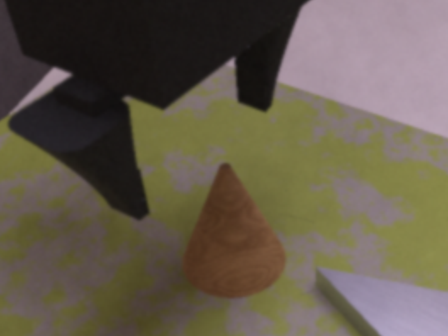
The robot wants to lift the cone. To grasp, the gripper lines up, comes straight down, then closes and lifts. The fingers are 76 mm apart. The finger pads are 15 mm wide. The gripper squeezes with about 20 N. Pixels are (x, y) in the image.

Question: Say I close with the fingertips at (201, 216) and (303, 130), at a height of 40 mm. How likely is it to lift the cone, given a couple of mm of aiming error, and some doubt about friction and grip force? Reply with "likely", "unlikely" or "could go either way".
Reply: likely
